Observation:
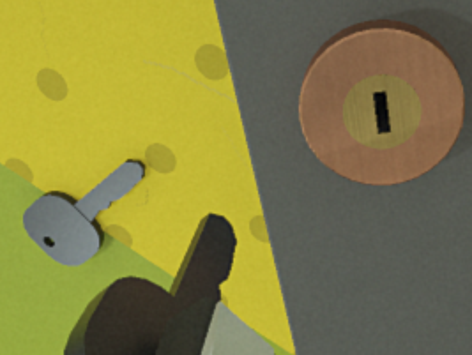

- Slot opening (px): (381, 112)
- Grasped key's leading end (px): (223, 223)
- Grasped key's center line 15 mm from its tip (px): (206, 268)
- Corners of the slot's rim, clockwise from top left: (372, 92), (386, 90), (391, 132), (377, 134)
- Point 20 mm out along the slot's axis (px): (385, 165)
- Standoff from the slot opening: 10.5 mm
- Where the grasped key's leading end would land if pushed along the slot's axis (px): (233, 193)
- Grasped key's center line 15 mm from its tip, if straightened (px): (206, 275)
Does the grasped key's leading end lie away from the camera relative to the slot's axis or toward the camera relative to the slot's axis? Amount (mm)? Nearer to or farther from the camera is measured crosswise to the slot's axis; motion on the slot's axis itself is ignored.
Away, 19.7 mm
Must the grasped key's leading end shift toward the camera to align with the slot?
Yes
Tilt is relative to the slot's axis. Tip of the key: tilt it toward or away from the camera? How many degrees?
Toward, 4.5°
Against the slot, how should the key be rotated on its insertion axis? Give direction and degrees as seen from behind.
Clockwise 29.9°
